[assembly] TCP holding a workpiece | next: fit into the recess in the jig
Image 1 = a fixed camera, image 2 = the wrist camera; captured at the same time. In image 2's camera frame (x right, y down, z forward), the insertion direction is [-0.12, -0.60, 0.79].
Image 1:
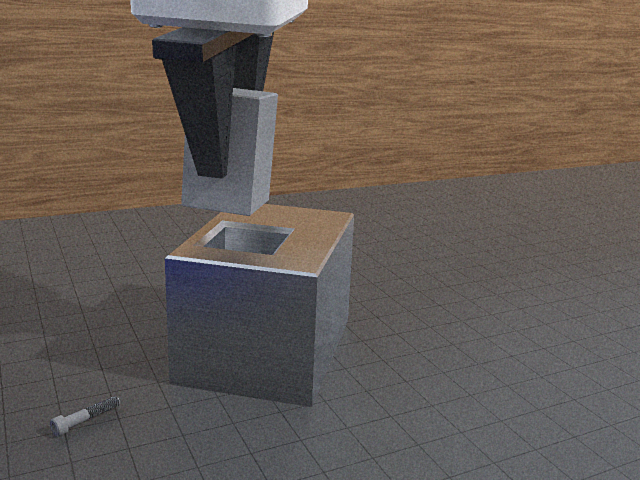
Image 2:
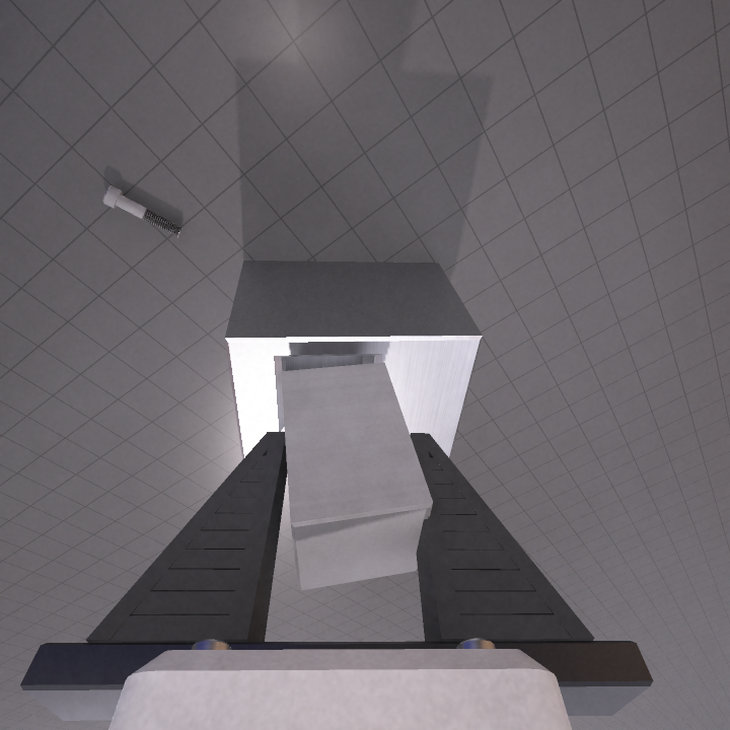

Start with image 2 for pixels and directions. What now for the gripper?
Swing the workpiece's rear end 4° left and 3° towards the camera, pivoting on its tip. Move the workpiece 1.4 mm left and 8.1 mm away from the camera. Then slide it straight in.
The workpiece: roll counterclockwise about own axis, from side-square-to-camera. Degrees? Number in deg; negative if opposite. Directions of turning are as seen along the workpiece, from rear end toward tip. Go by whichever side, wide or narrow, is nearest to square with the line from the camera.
-7
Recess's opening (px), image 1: (246, 236)
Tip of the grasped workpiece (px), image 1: (226, 203)
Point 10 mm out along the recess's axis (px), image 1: (246, 212)
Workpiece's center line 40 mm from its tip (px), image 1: (234, 99)
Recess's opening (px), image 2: (328, 395)
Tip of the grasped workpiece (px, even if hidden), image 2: (333, 402)
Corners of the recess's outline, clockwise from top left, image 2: (281, 360), (375, 359), (368, 426), (285, 429)
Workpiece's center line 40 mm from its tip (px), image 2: (359, 537)
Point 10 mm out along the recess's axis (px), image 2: (330, 418)
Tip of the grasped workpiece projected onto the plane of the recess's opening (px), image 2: (331, 374)
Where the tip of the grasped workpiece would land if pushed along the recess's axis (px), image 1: (226, 233)
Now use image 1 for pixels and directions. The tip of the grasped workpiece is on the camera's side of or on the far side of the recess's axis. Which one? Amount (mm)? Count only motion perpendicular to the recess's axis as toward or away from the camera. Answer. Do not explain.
Far side, 3.4 mm
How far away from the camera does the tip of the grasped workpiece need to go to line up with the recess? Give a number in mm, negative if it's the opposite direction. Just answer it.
-3.4
